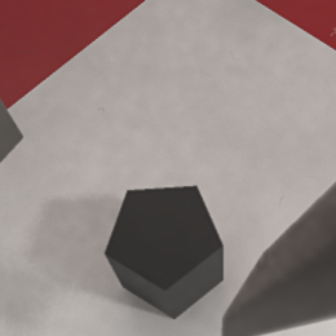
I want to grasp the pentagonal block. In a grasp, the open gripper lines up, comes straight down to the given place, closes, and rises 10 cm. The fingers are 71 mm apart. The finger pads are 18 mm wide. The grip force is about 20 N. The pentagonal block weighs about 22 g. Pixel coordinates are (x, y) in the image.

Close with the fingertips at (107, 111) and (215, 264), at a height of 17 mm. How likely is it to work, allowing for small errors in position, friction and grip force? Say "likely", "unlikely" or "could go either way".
could go either way
